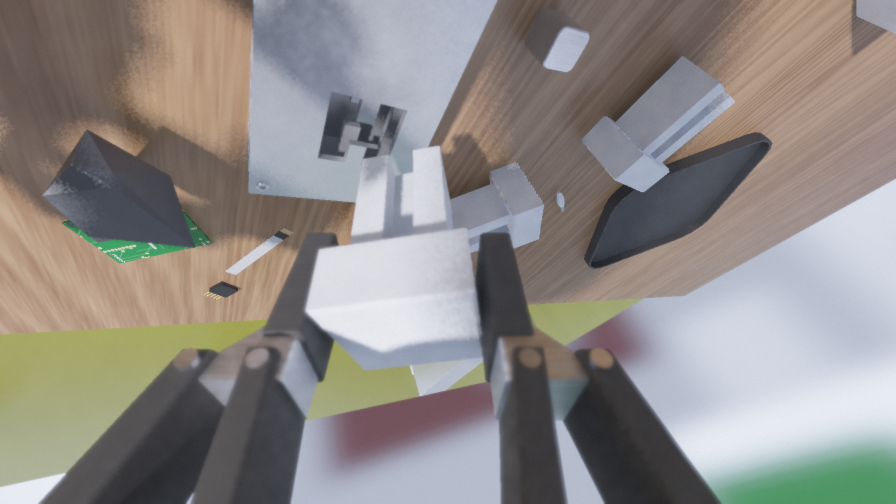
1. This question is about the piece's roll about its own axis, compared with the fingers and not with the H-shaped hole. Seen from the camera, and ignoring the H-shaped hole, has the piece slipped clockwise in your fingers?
No
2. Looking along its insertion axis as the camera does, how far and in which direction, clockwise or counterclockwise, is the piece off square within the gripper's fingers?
It's 10° counterclockwise off square in the fingers.
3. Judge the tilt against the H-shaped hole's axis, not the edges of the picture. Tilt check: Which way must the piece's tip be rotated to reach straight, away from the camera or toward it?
The tip must be rotated 7° toward the camera.
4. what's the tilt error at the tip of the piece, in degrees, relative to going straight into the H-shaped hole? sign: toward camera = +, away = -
-7°
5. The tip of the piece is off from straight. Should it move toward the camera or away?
toward
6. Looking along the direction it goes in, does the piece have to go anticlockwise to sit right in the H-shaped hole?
No
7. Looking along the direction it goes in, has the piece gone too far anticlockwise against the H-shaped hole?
Yes
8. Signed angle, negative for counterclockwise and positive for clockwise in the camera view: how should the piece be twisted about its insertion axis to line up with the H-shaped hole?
34°
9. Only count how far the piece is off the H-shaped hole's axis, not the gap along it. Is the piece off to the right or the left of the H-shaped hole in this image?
The right
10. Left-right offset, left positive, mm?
-12.7 mm
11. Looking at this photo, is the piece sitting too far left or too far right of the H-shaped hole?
It's sitting too far right.
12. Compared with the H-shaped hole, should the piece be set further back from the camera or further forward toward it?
Further forward
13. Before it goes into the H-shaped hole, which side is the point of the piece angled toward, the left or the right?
It's angled toward the right.
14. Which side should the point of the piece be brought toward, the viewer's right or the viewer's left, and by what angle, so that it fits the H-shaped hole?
The viewer's left, 14°
